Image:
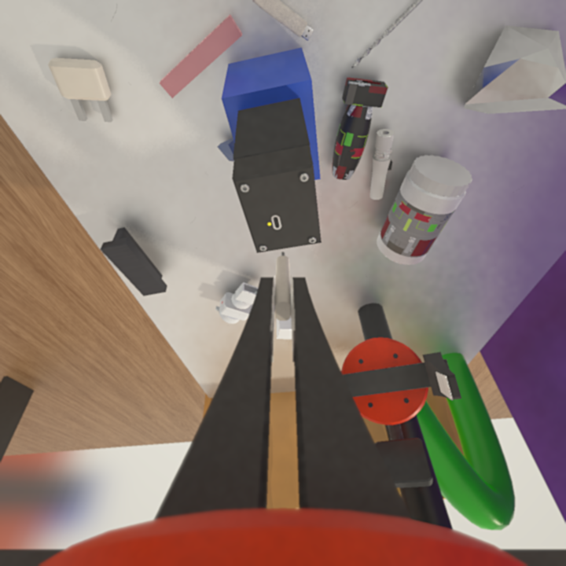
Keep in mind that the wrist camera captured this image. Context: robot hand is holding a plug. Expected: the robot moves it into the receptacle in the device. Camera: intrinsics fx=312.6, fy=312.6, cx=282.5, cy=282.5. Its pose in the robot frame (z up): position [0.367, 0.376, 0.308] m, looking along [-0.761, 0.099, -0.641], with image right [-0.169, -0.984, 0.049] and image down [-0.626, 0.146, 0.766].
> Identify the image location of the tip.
(282, 258)
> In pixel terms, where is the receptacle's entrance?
(276, 222)
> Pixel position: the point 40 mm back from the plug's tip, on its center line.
(282, 299)
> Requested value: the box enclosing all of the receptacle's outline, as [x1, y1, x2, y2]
[273, 216, 279, 228]
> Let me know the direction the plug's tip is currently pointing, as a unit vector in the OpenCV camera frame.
[0.00, -0.52, 0.85]
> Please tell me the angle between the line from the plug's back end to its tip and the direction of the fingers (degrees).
0°
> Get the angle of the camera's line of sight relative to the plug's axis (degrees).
27°
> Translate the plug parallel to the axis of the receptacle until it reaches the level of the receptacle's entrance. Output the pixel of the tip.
(280, 227)
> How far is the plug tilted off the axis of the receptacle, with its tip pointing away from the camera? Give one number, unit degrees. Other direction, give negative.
19
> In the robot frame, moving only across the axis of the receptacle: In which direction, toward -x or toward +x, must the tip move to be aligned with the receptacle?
+x
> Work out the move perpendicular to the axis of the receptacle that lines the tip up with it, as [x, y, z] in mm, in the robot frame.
[4.5, 1.9, 0.0]
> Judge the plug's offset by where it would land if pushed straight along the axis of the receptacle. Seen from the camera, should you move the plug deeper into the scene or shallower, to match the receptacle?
Shallower
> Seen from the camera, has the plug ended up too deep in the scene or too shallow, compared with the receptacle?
Too deep
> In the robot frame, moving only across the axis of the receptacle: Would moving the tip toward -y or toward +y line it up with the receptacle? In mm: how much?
+y, 1.9 mm
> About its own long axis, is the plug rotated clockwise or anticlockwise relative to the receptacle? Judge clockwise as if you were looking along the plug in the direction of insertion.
Clockwise
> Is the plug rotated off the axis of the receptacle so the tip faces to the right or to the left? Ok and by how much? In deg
Right, 2°
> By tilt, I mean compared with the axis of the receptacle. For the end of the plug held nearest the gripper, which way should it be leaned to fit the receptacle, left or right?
right
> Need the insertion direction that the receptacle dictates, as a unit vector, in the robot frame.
[0.00, 0.00, -1.00]
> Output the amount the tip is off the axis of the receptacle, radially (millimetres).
4.8 mm
